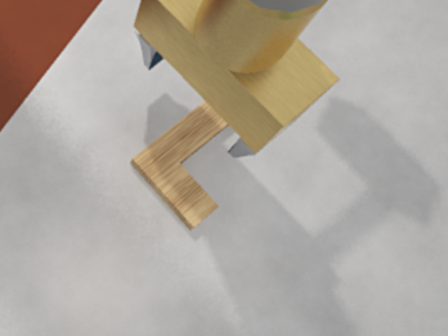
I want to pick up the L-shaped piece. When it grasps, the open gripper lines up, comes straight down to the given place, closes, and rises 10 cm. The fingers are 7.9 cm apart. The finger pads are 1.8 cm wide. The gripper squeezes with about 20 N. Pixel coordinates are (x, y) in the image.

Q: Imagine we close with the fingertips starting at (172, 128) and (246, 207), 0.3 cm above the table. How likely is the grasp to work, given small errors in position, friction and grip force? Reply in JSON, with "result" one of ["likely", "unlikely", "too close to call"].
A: {"result": "too close to call"}
